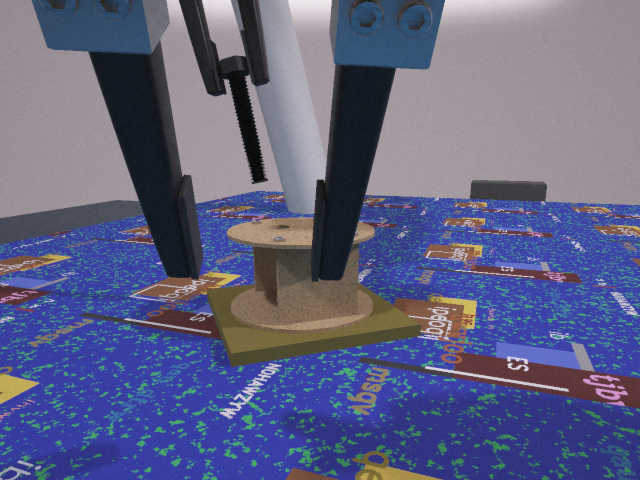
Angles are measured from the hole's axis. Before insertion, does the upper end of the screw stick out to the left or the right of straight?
left

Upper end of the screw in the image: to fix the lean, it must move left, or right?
right

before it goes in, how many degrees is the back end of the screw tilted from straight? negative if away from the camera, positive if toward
-6°

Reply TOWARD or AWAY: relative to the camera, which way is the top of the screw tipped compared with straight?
AWAY

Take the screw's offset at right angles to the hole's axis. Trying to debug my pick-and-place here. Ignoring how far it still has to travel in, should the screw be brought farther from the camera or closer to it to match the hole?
Closer

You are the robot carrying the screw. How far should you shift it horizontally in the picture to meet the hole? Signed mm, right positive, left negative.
+10.5 mm

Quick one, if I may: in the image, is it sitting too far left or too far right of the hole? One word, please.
left

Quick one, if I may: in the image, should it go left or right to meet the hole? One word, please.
right
